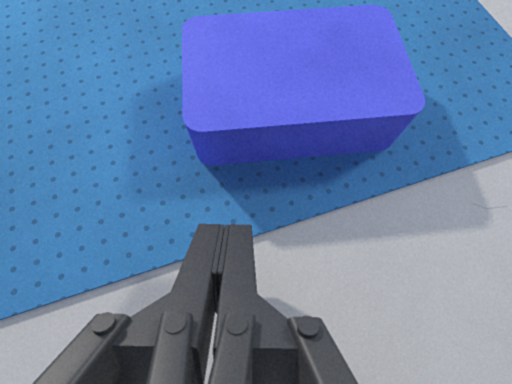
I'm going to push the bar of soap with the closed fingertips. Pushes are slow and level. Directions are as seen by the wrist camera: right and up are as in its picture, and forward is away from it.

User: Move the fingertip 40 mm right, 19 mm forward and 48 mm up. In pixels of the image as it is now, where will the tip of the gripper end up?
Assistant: (326, 119)

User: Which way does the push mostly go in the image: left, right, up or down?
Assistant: up

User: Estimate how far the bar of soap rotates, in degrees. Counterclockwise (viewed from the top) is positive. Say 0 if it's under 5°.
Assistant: 13
